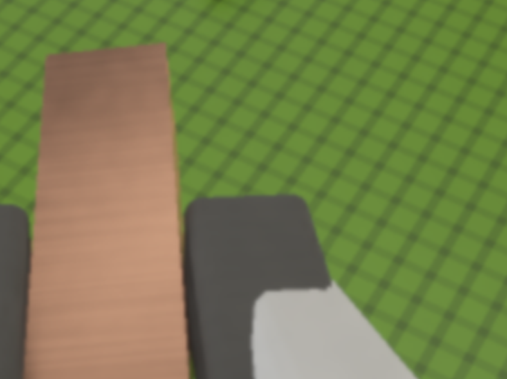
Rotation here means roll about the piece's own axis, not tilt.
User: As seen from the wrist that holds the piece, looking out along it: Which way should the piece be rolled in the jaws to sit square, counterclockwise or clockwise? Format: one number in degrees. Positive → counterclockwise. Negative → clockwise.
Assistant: -6

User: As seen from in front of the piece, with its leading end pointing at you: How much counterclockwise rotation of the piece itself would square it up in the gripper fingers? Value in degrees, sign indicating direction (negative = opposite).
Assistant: +6
